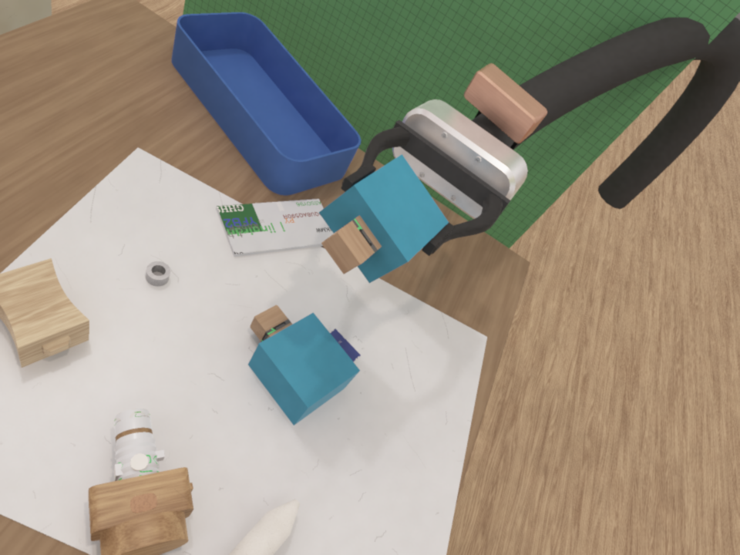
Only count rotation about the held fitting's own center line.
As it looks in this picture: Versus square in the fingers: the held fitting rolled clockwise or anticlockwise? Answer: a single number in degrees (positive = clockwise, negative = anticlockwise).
22.2
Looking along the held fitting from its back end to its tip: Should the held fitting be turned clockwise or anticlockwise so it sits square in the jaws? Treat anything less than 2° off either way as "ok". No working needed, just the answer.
Clockwise
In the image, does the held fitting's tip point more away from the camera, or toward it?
Toward
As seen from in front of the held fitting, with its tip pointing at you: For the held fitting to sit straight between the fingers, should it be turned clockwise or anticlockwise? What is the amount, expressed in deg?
Anticlockwise, 22.2°
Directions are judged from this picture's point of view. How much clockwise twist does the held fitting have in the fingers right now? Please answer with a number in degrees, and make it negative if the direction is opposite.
22.2
